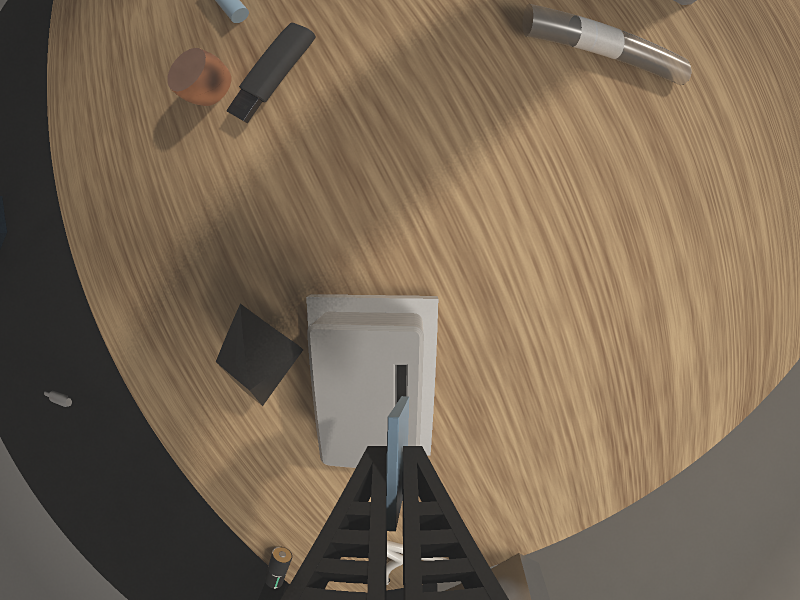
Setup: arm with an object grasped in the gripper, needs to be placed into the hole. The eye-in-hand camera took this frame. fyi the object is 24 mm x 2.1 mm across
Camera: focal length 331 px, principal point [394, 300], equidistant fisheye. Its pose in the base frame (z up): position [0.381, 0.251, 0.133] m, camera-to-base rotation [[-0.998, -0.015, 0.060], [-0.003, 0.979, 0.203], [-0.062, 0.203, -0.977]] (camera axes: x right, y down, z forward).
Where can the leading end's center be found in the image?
[404, 438]

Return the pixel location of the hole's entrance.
[400, 397]

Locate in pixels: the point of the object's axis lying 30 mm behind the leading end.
[392, 474]

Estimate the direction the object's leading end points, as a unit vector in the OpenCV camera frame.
[0.10, 0.16, 0.98]

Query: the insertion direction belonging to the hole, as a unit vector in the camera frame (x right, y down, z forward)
[0.06, -0.20, 0.98]

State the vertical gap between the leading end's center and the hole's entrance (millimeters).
30.2 mm

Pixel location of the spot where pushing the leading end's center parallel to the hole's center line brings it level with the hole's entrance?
[407, 389]

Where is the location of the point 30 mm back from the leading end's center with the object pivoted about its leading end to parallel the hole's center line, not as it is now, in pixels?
[398, 518]

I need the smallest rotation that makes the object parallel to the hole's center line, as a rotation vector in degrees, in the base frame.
[-21, -3, 0]

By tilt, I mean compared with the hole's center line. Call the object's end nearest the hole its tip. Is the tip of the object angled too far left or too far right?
Too far right

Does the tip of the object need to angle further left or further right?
Further left

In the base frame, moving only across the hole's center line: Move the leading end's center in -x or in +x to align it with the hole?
+x

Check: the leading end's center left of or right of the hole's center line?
Right

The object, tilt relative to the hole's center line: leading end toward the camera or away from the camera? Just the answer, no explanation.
Away

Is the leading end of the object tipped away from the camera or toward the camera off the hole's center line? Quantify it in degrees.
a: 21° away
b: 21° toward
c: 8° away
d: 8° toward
a

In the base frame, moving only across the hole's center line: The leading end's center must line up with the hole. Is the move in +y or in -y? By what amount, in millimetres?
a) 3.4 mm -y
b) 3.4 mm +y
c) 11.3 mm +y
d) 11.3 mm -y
b

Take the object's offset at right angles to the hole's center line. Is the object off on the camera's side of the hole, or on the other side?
the camera's side

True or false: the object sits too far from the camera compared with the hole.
False
